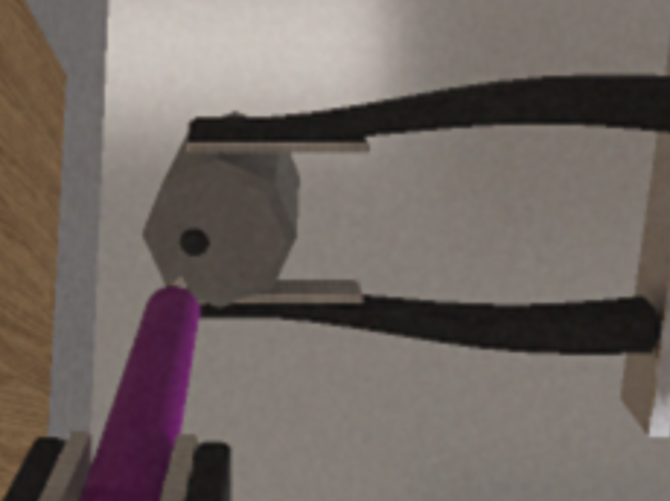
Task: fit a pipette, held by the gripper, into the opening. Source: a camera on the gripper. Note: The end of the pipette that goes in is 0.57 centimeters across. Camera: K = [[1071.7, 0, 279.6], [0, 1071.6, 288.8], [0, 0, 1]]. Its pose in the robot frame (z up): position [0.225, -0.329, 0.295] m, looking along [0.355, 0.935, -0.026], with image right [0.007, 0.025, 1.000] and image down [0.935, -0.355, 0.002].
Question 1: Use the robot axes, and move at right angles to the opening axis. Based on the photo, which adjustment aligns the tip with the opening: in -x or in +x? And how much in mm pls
+x, 1.4 mm
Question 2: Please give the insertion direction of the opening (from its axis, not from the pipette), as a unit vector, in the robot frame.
[0.00, 1.00, 0.00]
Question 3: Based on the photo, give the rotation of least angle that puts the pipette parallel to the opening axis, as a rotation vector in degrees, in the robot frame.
[3, 0, 6]
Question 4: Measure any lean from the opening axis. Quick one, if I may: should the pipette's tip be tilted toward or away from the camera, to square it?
Toward
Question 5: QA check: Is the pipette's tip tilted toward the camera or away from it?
The tip is tilted 6° away from the camera.
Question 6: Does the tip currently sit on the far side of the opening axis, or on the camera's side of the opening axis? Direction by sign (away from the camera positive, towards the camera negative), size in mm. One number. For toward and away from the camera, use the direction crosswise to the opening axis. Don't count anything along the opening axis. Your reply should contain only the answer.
-1.4
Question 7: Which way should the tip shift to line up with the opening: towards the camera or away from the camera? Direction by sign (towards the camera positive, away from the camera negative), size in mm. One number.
-1.4
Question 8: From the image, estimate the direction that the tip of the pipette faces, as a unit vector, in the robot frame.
[0.10, 0.99, -0.05]
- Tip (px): (180, 279)
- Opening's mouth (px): (194, 242)
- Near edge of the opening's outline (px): (198, 228)
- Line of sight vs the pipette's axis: 15°
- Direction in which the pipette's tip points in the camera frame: [-0.03, -0.26, 0.97]
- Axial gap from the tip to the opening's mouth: 27.3 mm
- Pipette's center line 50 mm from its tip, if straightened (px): (141, 395)
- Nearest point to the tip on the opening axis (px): (179, 286)
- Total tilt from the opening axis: 7°
